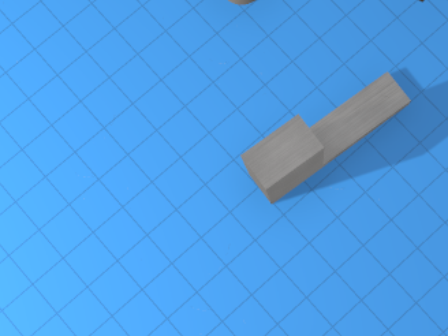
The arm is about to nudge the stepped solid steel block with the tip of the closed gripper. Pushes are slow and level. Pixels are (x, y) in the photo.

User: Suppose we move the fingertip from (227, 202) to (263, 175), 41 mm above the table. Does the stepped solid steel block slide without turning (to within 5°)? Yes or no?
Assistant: Yes
